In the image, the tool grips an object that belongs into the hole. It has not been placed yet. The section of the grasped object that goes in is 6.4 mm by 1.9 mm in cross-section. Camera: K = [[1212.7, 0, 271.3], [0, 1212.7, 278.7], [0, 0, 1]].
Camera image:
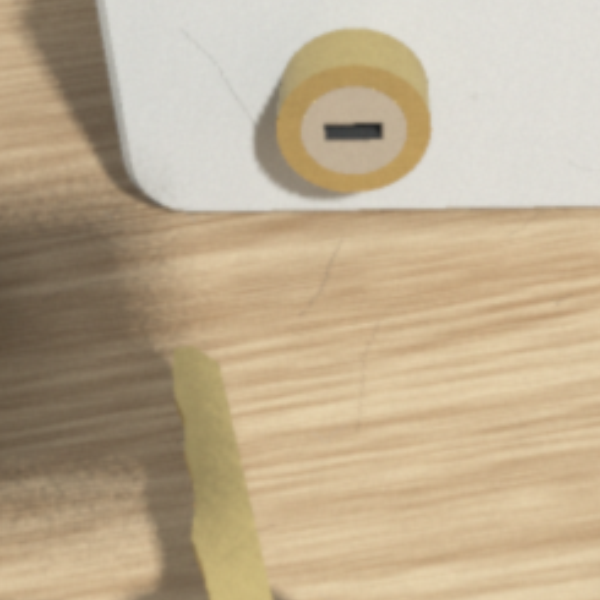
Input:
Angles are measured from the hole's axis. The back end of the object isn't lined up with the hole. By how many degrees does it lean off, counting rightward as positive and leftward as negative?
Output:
+14°

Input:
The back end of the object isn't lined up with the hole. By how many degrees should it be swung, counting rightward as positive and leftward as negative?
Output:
-14°

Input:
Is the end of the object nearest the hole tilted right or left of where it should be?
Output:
left

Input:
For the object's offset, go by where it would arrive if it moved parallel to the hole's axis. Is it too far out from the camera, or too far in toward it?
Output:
Too far out from the camera, 7.6 mm.

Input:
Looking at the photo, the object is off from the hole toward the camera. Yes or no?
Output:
No

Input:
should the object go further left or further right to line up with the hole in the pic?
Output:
further right
